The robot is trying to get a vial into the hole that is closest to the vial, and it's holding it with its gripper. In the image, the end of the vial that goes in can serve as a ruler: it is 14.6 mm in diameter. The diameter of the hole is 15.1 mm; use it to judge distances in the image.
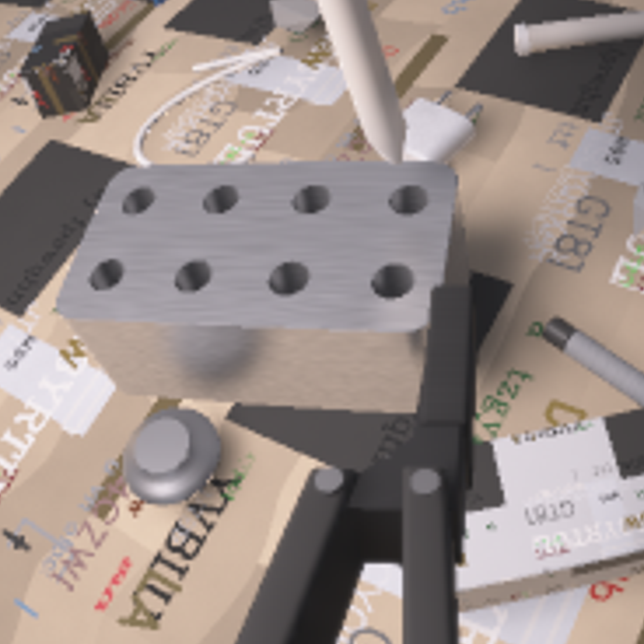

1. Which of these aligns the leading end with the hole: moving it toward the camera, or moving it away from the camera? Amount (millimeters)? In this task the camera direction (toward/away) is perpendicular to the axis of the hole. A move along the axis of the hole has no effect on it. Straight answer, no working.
Toward, 1 mm
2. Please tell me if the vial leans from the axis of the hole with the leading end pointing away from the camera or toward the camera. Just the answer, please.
Toward
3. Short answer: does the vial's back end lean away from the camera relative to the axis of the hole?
Yes
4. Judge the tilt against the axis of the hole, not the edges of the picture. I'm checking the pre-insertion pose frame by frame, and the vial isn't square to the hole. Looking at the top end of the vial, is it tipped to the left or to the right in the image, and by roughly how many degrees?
To the left, about 6.4°
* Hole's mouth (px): x=409, y=199
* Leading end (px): x=397, y=161
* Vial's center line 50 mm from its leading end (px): x=355, y=39
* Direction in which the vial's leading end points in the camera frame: [0.19, 0.67, 0.71]
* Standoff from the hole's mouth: 19 mm
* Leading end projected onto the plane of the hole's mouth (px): x=404, y=198
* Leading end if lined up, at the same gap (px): x=401, y=163
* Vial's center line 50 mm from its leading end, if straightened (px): x=374, y=48
